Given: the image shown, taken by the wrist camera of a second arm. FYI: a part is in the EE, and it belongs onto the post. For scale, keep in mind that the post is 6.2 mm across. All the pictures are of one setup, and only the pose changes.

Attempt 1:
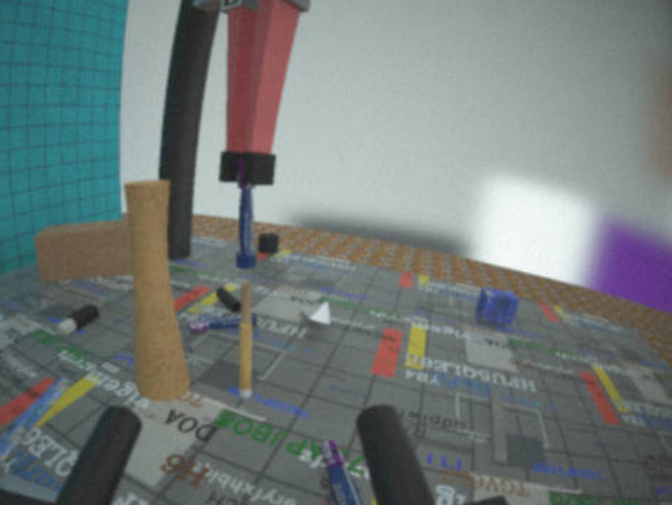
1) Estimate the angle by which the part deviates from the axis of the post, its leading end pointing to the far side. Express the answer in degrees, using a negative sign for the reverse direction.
-1
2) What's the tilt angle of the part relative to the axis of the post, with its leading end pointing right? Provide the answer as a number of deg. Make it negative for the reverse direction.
2
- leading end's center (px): (246,266)
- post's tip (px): (246,284)
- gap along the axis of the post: 11 mm

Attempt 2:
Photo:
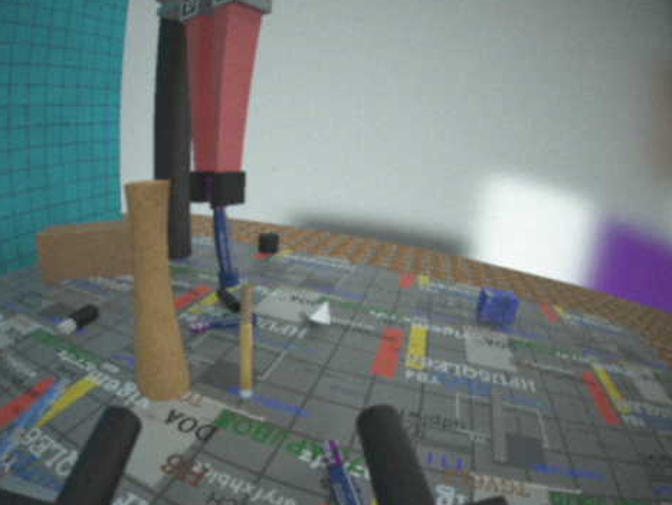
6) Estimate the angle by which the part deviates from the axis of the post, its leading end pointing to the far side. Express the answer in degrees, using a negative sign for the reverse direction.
2
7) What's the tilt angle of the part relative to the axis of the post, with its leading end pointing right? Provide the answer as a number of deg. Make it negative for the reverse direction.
8
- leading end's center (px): (229,284)
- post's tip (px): (246,284)
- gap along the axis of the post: 1 mm

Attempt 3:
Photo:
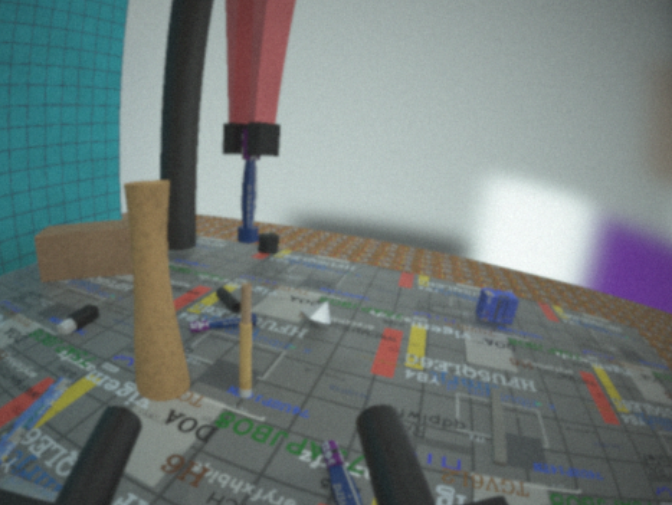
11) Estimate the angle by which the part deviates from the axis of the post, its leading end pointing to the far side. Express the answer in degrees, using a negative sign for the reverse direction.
0
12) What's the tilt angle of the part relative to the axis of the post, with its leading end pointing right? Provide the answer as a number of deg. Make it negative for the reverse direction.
0
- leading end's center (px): (247,240)
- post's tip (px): (246,284)
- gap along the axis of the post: 27 mm

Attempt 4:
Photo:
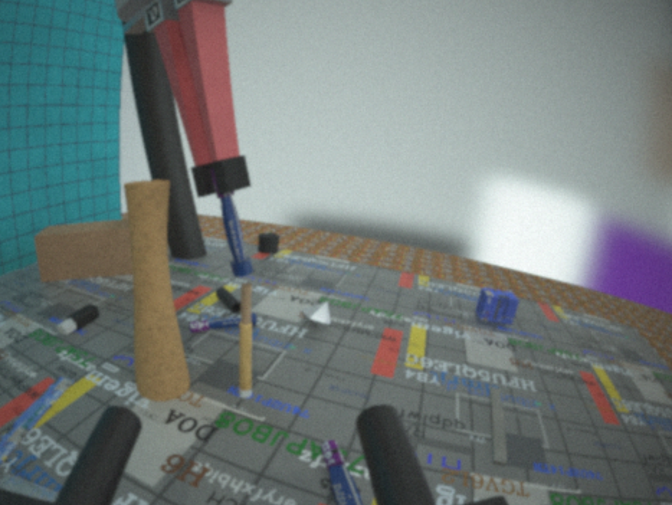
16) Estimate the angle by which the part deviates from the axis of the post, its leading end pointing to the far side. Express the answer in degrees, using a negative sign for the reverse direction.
-2
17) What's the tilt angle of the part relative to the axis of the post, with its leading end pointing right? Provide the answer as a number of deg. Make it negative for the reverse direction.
14
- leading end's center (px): (243,273)
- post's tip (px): (246,284)
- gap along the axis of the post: 8 mm

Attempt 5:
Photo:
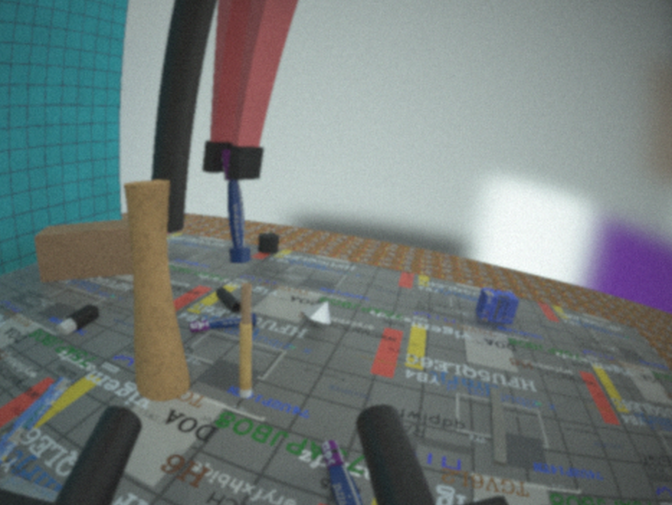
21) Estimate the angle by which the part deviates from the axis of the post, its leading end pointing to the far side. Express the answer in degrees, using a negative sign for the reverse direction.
-6
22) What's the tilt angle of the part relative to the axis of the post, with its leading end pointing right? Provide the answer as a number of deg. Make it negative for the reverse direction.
7
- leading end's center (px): (240,261)
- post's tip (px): (246,284)
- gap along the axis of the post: 16 mm

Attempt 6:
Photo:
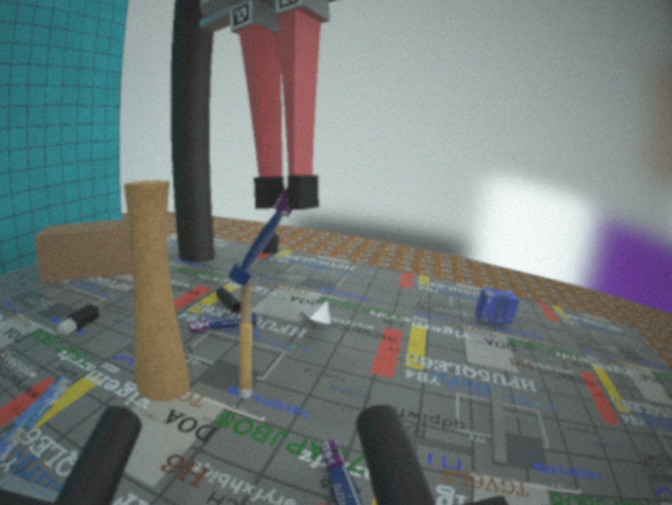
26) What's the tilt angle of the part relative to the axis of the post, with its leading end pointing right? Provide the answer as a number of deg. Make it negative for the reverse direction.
-30
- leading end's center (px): (236,279)
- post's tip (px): (246,284)
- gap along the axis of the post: 5 mm

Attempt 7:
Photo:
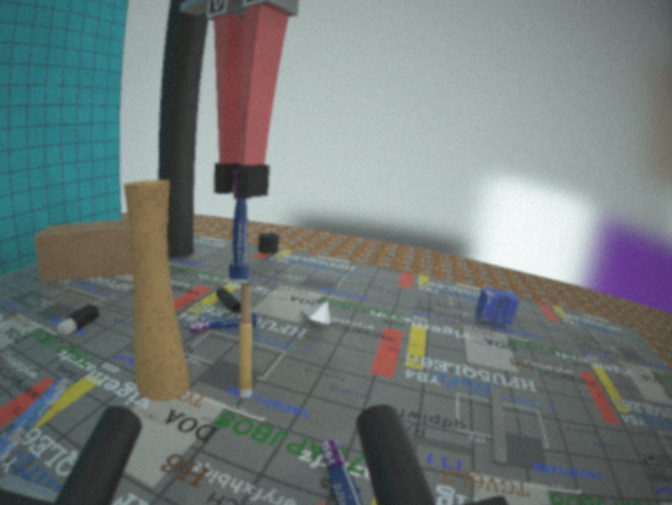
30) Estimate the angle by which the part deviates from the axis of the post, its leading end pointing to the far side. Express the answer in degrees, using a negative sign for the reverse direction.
-6
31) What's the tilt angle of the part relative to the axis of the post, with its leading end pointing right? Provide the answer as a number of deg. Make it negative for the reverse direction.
0
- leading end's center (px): (238,277)
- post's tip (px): (246,284)
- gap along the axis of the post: 4 mm

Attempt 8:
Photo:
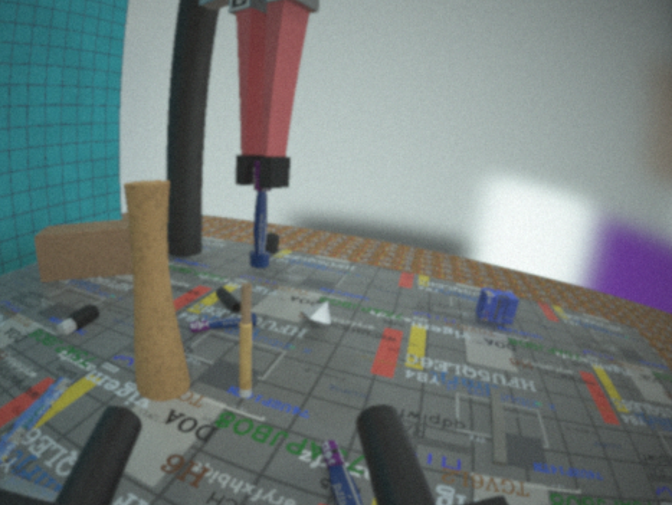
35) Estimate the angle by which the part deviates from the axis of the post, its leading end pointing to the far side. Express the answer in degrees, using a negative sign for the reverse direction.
1
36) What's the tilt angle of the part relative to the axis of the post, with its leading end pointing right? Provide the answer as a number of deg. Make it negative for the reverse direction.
0
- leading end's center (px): (259,265)
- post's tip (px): (246,284)
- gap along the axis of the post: 9 mm
